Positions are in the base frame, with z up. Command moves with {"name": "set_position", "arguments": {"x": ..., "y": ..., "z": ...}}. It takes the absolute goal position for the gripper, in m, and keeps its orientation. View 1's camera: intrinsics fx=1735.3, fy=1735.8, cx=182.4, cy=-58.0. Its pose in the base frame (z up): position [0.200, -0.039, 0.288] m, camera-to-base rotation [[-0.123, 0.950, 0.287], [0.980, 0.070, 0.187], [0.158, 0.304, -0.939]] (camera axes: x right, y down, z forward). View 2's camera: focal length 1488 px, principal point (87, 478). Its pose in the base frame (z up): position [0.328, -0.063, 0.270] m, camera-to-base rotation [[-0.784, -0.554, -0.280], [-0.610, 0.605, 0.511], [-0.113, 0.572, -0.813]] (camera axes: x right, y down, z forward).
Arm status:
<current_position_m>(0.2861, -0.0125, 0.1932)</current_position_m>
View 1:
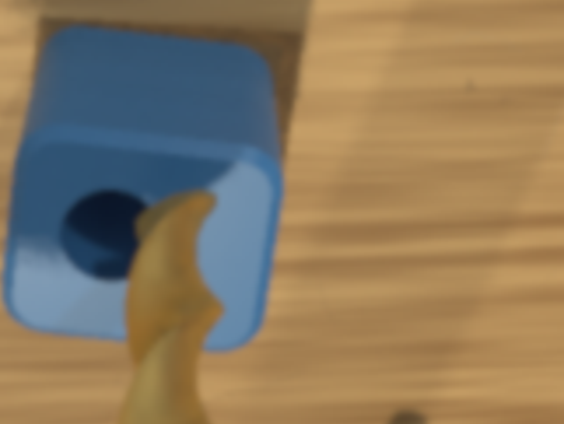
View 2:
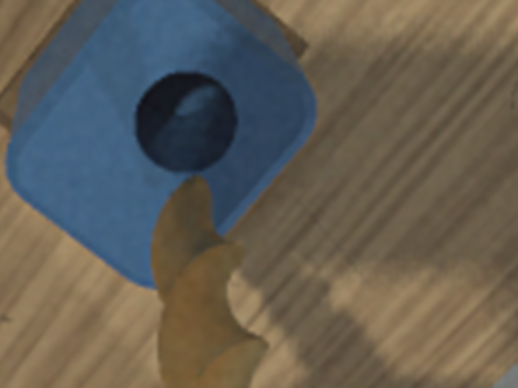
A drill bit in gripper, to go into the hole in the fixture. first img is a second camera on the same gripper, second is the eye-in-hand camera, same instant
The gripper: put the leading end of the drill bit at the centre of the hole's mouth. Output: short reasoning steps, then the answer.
Now at (0.2861, -0.0125, 0.1932)
Move by (0.0065, -0.0061, -0.0067)
x: 0.2861 + 0.0065 = 0.2926
y: -0.0125 - 0.0061 = -0.0186
z: 0.1932 - 0.0067 = 0.1865
Answer: {"name": "set_position", "arguments": {"x": 0.2926, "y": -0.0186, "z": 0.1865}}
